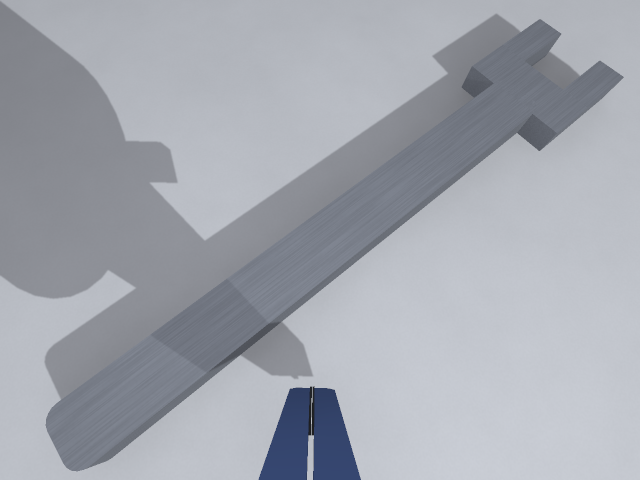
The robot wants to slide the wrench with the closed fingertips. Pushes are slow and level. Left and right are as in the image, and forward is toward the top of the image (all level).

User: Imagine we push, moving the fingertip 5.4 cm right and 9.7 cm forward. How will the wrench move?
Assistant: It slides along with almost no turn.

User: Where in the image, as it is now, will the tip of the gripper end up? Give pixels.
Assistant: (439, 150)
